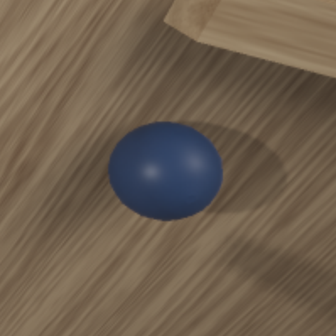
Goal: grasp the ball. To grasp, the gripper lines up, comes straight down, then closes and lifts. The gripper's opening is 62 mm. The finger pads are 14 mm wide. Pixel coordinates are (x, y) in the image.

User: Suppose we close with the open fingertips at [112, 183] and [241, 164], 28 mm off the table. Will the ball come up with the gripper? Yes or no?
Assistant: Yes
